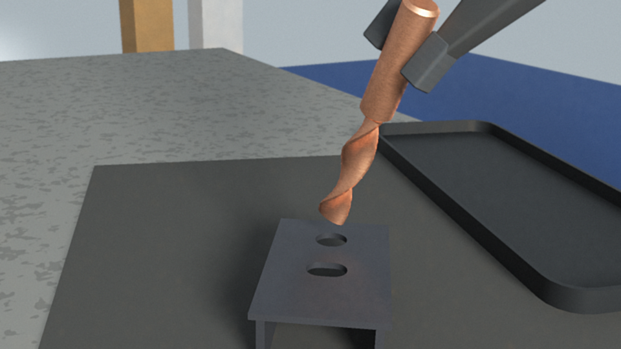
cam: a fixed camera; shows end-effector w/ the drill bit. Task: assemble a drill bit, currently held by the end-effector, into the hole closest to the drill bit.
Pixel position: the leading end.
(330, 215)
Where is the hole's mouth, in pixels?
(331, 239)
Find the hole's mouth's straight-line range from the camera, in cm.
26.6 cm
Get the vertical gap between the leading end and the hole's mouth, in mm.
10.3
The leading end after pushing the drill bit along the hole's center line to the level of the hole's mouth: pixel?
(329, 238)
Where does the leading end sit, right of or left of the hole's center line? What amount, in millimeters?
0.5 mm left
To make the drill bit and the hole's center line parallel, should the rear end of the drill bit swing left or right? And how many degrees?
15 degrees left
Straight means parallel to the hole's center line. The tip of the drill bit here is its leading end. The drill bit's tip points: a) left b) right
a
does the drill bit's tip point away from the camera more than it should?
yes
